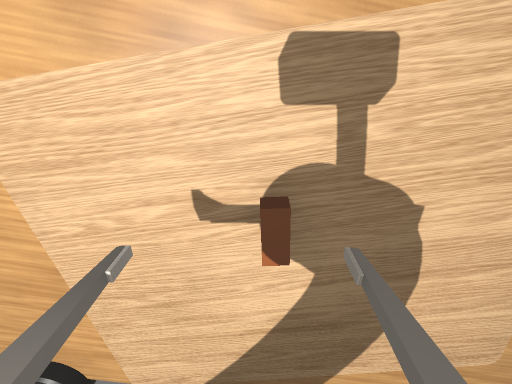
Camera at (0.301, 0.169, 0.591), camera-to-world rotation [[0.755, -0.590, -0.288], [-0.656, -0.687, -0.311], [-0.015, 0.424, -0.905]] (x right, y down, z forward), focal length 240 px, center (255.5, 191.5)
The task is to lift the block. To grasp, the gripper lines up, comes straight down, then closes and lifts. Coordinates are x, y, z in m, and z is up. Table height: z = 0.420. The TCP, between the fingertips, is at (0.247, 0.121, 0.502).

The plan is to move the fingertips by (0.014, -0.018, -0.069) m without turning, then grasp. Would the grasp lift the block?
No.

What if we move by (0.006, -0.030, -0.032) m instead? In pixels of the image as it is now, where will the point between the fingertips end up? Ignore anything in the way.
(281, 241)

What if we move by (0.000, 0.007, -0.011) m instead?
(230, 227)

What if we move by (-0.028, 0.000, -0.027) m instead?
(206, 246)

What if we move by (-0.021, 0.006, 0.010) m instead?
(191, 282)

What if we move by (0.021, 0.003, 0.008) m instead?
(269, 232)

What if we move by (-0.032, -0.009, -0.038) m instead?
(215, 246)

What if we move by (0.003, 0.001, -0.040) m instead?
(244, 204)

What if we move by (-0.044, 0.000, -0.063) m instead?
(201, 227)
